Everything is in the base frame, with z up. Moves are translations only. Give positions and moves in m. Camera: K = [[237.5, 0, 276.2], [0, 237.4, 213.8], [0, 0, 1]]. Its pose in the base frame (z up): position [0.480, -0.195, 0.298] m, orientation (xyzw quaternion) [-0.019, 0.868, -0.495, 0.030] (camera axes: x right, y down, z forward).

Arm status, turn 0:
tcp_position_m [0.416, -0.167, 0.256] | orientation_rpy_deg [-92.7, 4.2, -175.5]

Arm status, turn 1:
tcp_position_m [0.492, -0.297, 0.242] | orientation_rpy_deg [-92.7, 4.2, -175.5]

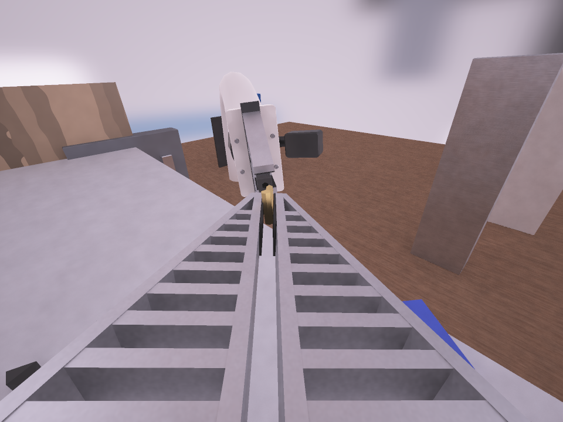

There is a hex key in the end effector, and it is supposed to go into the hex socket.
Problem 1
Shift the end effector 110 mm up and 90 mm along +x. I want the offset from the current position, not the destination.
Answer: [0.090, 0.000, 0.110]
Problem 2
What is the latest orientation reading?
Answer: [-92.7, 4.2, -175.5]
